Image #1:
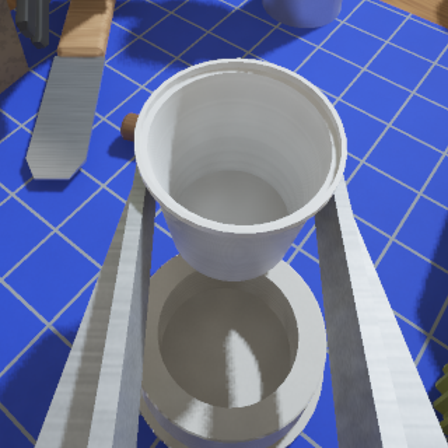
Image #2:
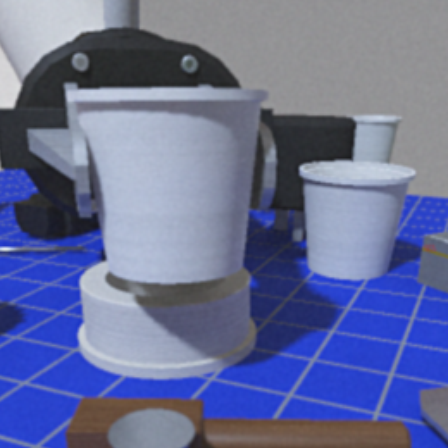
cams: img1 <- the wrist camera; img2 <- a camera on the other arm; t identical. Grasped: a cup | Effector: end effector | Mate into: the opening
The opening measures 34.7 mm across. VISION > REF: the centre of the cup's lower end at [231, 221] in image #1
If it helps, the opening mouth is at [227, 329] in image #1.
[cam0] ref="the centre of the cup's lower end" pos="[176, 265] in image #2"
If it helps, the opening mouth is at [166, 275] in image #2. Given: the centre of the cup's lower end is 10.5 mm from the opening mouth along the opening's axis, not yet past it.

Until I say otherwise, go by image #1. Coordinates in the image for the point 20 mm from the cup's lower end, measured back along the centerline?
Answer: [235, 182]

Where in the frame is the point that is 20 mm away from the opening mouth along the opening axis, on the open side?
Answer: [231, 296]

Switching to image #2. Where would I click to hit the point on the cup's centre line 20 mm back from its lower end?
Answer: [172, 179]

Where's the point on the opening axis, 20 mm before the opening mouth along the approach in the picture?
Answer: [163, 204]

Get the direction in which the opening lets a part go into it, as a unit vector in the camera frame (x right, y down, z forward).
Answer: [-0.01, 0.90, 0.43]

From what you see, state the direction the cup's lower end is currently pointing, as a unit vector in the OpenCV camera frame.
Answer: [0.01, 0.93, 0.37]

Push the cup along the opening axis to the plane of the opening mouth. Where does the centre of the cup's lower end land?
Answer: [177, 305]

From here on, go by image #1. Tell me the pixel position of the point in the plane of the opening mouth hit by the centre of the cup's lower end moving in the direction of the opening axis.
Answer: [229, 240]

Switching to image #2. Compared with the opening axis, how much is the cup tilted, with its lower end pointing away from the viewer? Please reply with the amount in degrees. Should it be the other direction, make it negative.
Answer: -4

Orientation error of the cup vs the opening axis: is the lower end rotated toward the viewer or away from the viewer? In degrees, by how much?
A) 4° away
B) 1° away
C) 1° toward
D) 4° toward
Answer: D

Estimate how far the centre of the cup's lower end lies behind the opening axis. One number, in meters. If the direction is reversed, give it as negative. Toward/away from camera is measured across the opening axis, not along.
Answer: -0.0240

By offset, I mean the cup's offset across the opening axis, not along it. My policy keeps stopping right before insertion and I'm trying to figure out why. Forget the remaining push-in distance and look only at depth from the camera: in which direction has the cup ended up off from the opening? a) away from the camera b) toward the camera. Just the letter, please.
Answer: b

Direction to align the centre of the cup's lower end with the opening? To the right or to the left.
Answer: left

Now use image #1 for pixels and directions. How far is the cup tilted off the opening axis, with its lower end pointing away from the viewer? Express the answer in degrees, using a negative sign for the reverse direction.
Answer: 4
